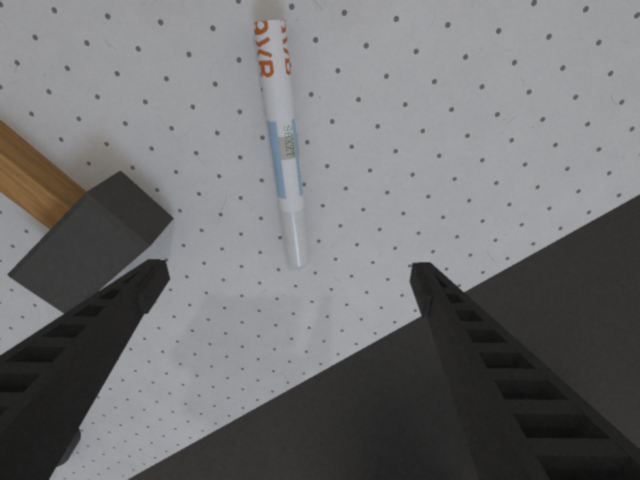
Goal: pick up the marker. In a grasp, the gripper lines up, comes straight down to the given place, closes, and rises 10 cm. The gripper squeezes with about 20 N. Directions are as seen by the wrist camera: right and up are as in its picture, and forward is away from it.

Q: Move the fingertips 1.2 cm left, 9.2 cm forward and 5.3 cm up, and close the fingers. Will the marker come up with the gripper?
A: No

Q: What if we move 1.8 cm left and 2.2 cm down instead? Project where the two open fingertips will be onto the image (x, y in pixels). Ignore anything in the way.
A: [108, 342] and [349, 345]
